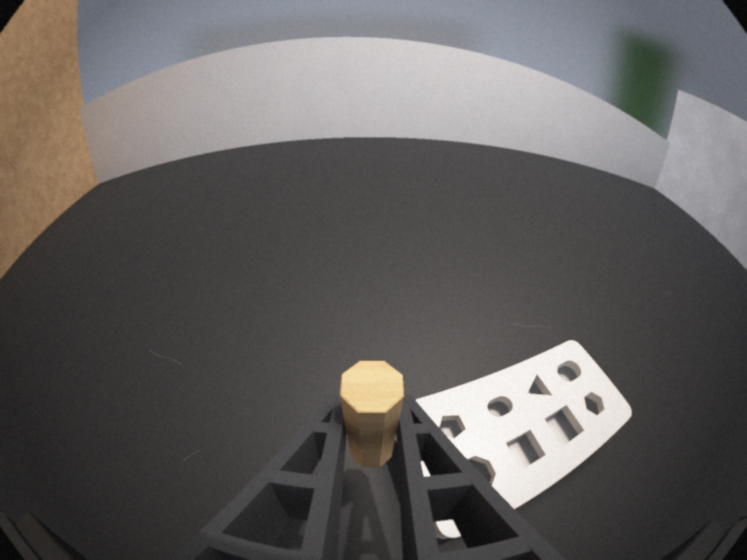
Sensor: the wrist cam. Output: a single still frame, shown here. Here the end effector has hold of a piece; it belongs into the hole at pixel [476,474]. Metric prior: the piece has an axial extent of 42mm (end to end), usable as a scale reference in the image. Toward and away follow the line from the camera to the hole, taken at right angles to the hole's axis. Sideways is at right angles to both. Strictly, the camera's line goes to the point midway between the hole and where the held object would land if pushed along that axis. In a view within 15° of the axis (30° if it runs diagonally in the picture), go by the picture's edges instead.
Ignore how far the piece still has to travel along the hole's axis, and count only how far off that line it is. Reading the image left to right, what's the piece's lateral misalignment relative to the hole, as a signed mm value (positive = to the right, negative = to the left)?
-35.3 mm
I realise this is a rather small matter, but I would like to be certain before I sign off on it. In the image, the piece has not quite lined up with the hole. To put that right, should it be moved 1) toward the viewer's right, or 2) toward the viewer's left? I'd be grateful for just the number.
1
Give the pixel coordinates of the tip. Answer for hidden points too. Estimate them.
x=371, y=449
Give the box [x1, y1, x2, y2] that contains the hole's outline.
[455, 456, 495, 494]
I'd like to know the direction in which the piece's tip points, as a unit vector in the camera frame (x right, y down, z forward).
[-0.01, 0.81, 0.59]
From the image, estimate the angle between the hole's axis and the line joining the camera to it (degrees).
23°
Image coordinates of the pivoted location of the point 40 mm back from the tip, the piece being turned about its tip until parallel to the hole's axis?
x=371, y=388
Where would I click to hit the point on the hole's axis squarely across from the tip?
x=485, y=467
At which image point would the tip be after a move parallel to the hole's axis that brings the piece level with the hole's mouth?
x=371, y=457
